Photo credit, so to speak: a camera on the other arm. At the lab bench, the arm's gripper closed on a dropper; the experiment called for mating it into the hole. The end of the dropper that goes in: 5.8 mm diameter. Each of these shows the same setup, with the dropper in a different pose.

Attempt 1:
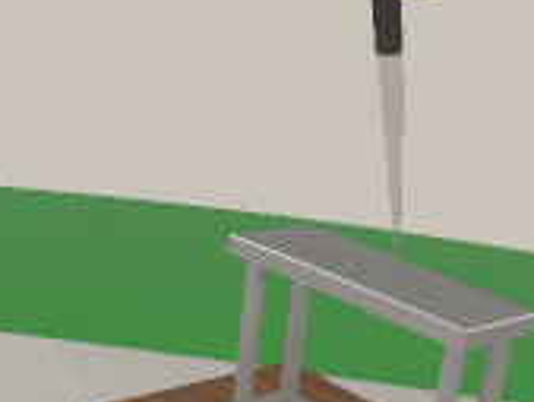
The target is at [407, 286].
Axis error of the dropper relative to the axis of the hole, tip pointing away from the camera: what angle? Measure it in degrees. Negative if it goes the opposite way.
5
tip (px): [396, 263]
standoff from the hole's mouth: 3.2 mm

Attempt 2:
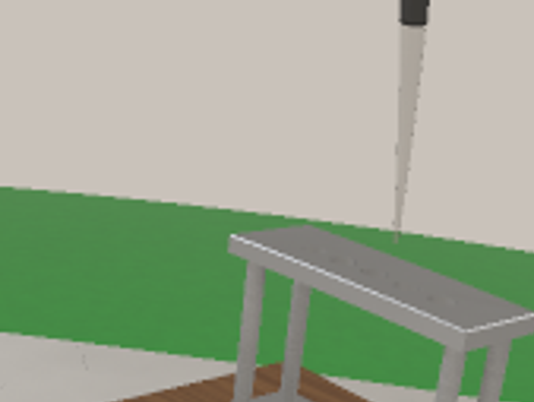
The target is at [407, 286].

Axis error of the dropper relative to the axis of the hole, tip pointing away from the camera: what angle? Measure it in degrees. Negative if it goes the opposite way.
1
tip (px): [395, 242]
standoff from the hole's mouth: 9.7 mm

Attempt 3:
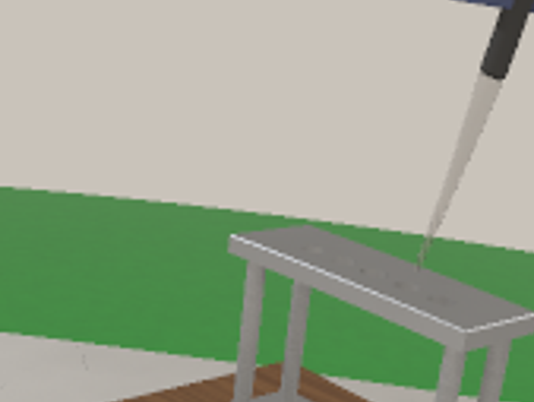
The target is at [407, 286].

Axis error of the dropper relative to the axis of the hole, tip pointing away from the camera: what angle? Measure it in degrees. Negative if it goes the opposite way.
0
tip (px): [416, 270]
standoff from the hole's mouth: 1.6 mm

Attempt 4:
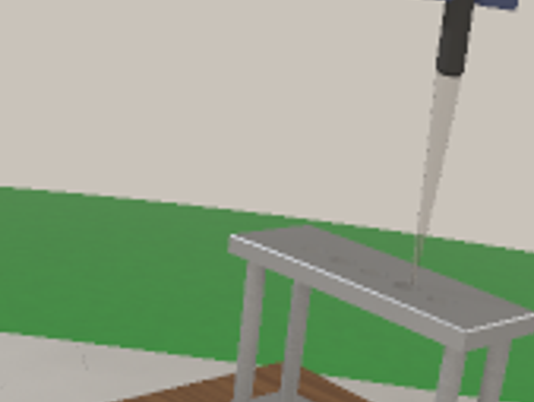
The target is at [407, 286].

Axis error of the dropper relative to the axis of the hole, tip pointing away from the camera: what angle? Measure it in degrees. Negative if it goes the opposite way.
3
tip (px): [411, 283]
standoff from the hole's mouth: 0.2 mm

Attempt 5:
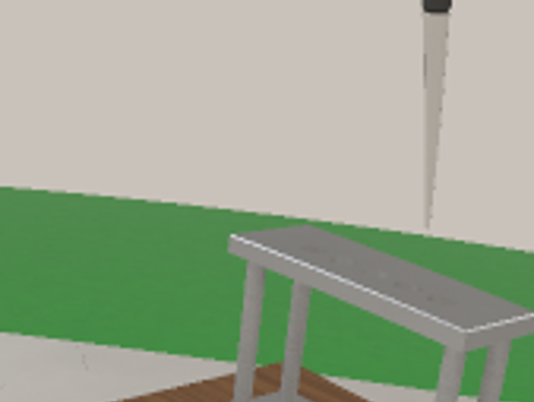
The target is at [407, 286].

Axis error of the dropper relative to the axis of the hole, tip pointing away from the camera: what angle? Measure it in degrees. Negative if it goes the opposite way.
9
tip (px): [426, 229]
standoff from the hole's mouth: 14.3 mm

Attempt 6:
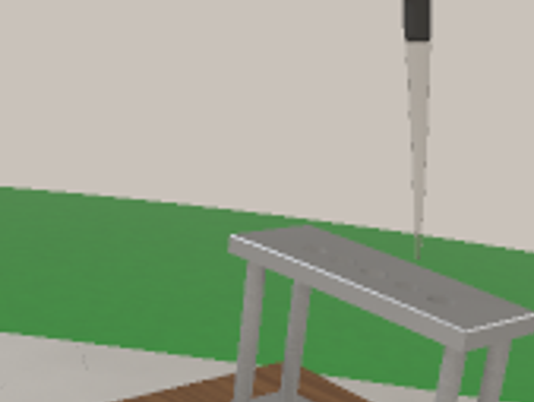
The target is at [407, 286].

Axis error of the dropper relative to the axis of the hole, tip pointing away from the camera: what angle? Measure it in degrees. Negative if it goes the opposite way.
-5
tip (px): [417, 258]
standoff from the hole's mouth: 6.5 mm

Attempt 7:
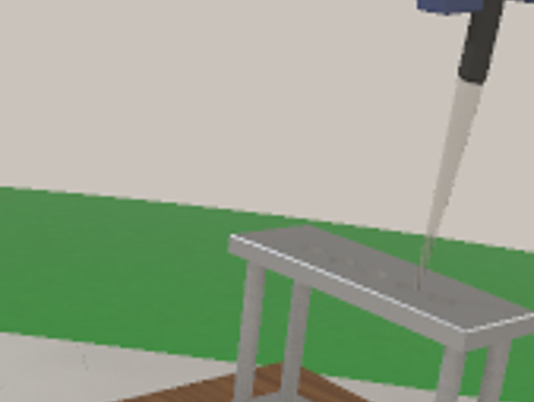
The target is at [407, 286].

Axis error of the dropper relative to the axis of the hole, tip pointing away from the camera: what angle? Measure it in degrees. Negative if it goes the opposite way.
3
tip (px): [415, 290]
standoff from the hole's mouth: 0.2 mm

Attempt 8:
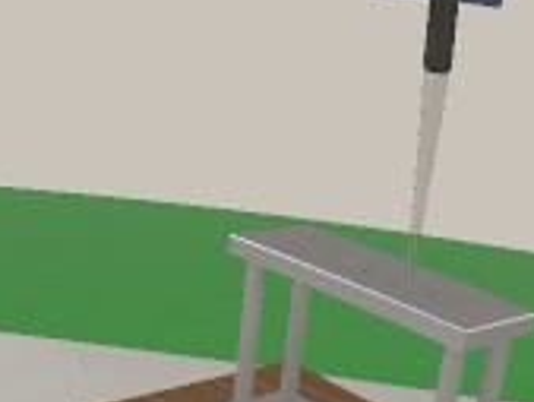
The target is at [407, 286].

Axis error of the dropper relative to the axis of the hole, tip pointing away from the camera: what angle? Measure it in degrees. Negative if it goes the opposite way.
0
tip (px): [407, 285]
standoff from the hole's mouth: 0.1 mm
